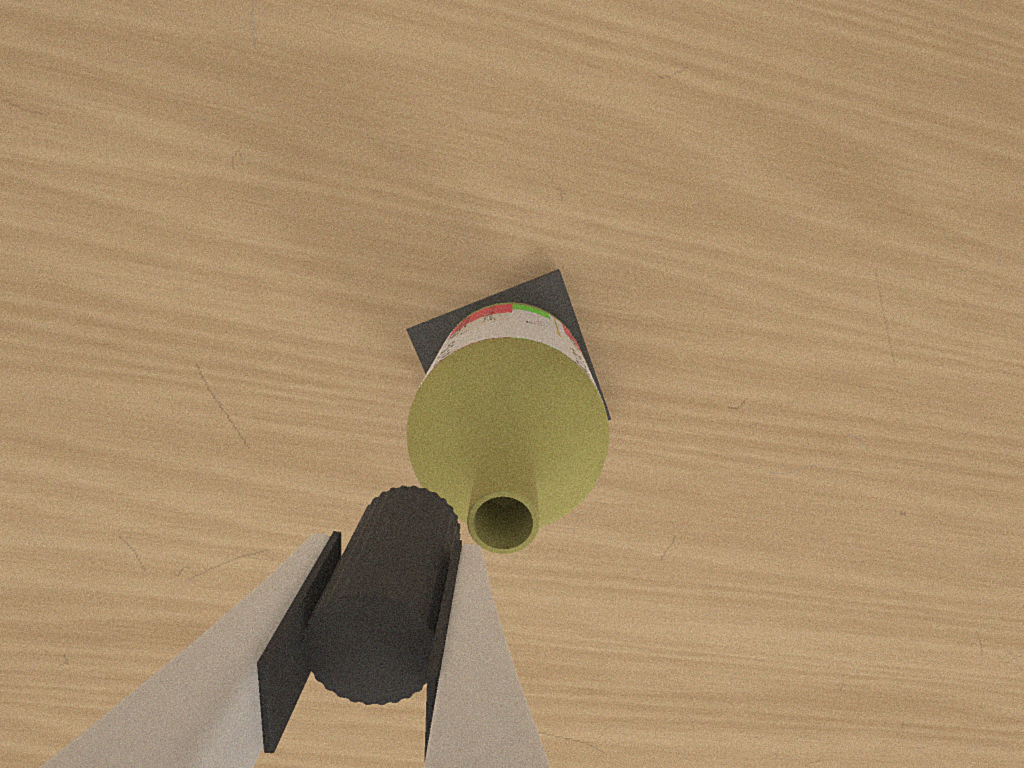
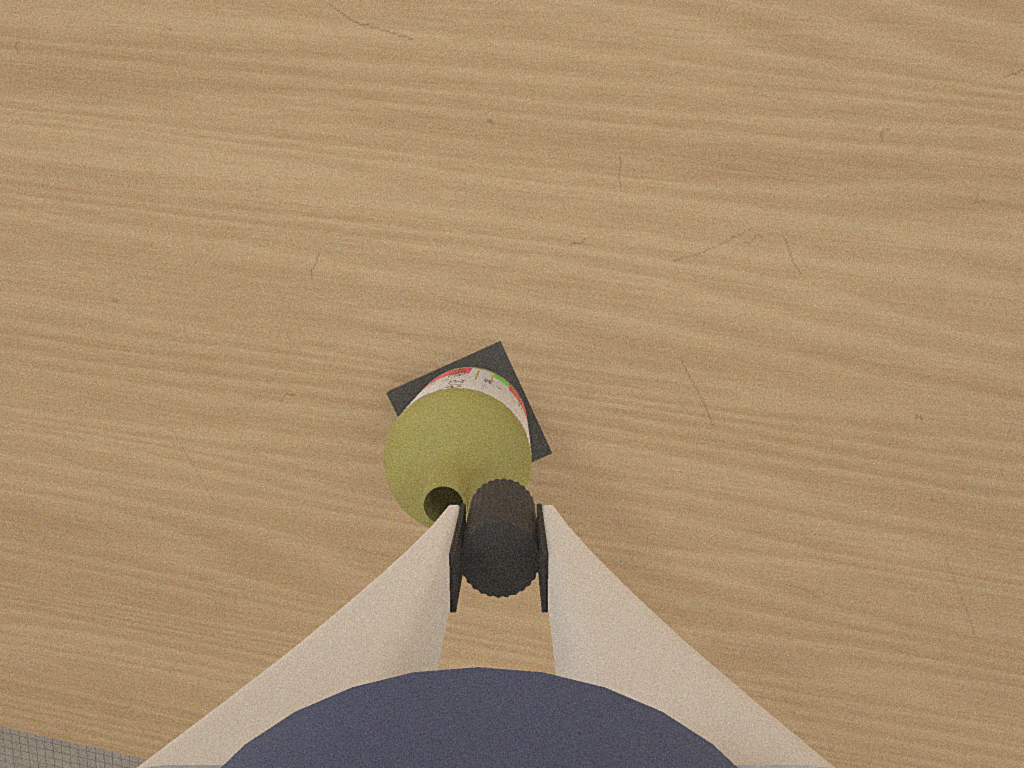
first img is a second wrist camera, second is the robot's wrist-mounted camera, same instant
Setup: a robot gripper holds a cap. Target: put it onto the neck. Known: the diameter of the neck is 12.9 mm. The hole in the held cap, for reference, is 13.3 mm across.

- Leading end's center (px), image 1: (411, 530)
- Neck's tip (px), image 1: (503, 523)
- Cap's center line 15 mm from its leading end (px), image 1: (392, 586)
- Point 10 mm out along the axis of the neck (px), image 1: (501, 556)
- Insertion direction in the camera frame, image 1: [0.01, -0.30, 0.96]
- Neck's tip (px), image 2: (443, 505)
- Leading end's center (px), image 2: (502, 509)
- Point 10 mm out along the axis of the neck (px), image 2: (438, 520)
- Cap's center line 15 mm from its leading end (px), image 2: (501, 534)
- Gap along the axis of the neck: 4 mm
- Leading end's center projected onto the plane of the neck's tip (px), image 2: (502, 504)
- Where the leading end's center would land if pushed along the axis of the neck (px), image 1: (415, 518)

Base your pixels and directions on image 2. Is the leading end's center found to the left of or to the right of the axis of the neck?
Right

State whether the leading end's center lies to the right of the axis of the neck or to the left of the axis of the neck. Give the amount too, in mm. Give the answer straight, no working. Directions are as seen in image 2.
Right, 15 mm

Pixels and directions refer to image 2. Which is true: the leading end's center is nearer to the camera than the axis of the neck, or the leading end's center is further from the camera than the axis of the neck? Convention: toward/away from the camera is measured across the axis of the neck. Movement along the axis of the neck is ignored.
Nearer

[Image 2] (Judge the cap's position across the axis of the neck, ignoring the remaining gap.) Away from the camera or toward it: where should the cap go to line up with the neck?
Away from it
